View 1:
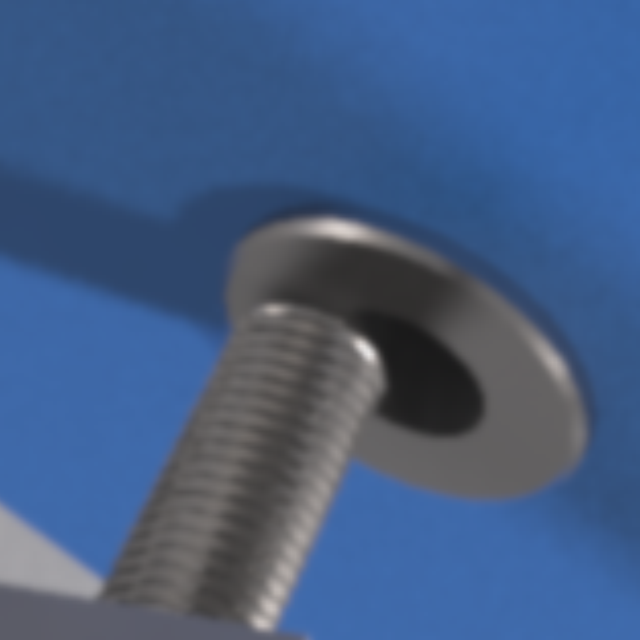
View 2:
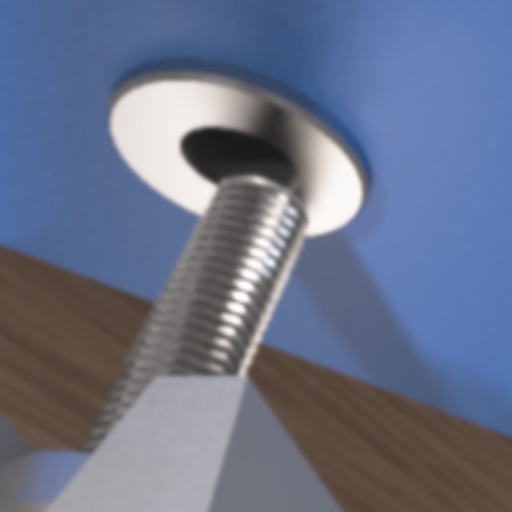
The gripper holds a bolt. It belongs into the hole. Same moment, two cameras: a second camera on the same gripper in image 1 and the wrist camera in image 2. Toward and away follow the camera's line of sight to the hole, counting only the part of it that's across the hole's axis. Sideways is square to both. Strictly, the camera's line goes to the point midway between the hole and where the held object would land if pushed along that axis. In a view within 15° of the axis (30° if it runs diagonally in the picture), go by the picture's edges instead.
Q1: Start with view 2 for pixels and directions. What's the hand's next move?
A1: Tilt the bolt's back end 5° right and 7° to the far side, pivoting on its tip. Move the bolt 2 mm left and 3 mm to the near side. Then guide it straight in.
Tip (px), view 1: (311, 355)
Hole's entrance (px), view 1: (403, 375)
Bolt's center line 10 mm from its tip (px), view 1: (231, 522)
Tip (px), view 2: (264, 206)
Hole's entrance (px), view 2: (239, 163)
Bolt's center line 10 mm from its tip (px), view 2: (213, 312)
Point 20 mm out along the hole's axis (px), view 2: (155, 421)
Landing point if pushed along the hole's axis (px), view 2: (266, 200)
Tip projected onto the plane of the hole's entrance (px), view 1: (317, 347)
